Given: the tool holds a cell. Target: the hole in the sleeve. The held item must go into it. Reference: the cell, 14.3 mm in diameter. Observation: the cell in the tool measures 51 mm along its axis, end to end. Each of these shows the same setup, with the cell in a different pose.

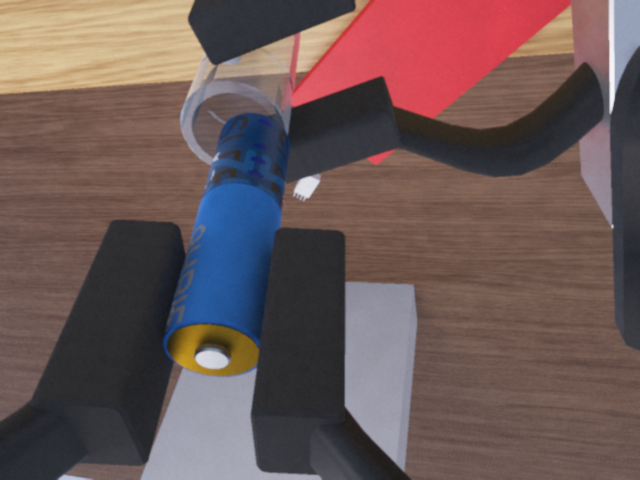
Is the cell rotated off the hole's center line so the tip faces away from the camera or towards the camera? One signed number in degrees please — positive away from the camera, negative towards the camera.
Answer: 0.0
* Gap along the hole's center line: 1.6 mm

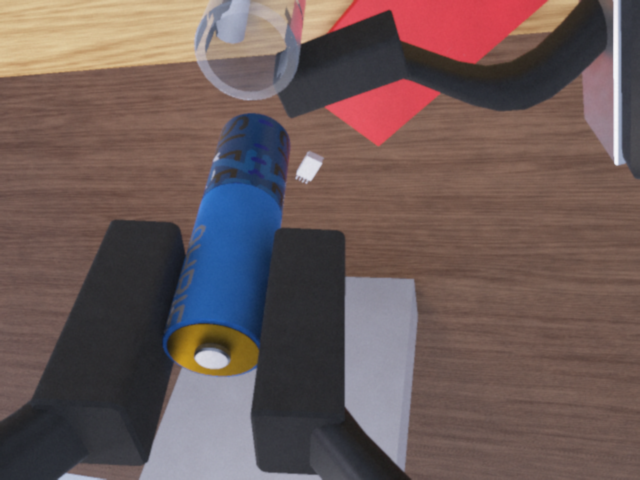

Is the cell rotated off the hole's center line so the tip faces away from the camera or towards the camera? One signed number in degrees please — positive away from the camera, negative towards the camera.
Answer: 0.0
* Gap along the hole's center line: 15.4 mm

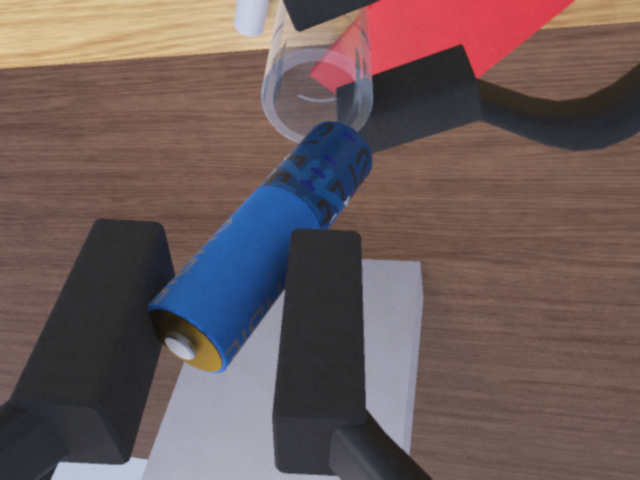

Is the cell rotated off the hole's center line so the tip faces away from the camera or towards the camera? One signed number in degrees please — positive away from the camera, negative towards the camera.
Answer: +0.9
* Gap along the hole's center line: 5.8 mm

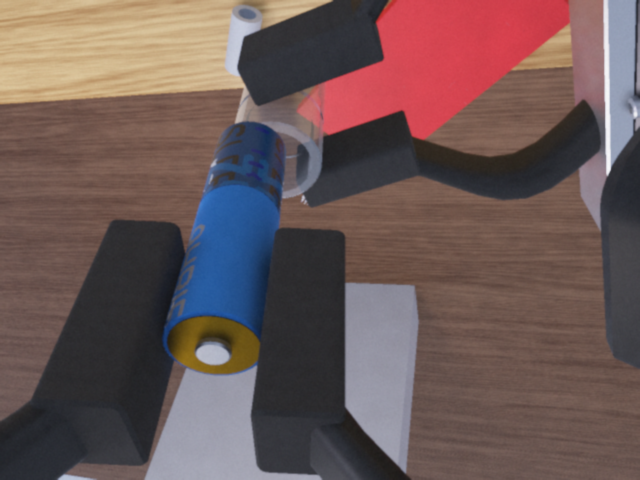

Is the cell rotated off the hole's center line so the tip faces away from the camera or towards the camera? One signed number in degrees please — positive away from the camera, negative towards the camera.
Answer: +3.9
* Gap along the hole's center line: 9.2 mm

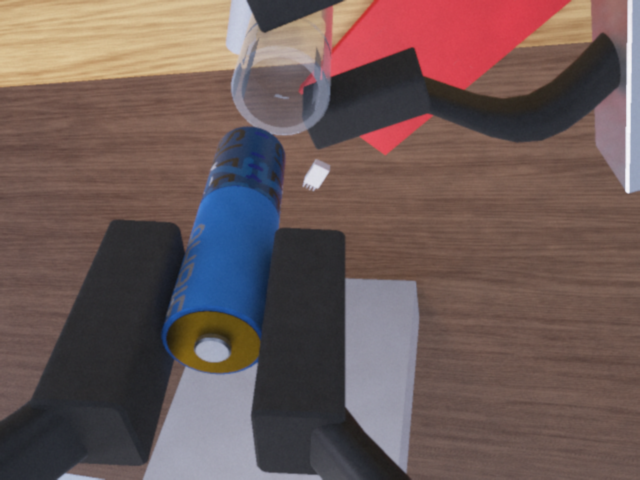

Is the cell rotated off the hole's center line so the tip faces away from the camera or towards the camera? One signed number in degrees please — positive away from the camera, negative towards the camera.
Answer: +6.1
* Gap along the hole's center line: 15.9 mm
